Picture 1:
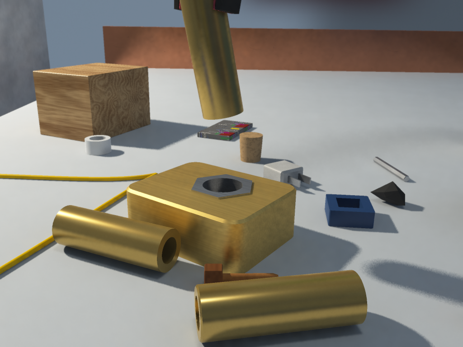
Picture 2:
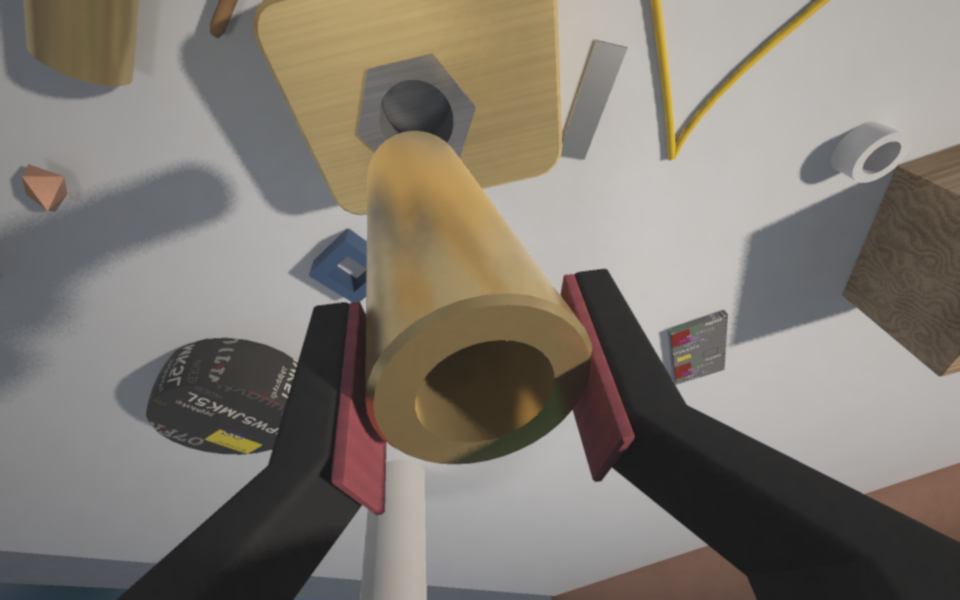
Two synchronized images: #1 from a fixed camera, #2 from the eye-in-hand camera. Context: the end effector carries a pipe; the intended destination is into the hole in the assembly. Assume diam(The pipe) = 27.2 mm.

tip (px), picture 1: (223, 113)
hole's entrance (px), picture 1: (222, 184)
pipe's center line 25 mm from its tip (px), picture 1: (216, 76)
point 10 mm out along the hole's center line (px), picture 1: (222, 171)
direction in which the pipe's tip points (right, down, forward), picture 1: [0.17, 0.92, 0.34]
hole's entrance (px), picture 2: (416, 121)
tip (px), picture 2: (417, 182)
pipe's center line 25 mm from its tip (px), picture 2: (427, 214)
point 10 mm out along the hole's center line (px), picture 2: (416, 130)
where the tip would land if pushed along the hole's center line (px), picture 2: (417, 121)
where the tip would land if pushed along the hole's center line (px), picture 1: (222, 184)
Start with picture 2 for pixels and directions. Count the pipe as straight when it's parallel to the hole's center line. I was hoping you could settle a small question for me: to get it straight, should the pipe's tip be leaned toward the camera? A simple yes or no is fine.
Yes
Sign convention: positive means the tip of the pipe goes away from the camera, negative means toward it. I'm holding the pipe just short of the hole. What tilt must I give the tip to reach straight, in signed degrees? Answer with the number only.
-9
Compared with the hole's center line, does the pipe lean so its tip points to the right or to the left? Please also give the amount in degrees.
6 degrees left
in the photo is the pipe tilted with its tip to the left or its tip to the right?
left
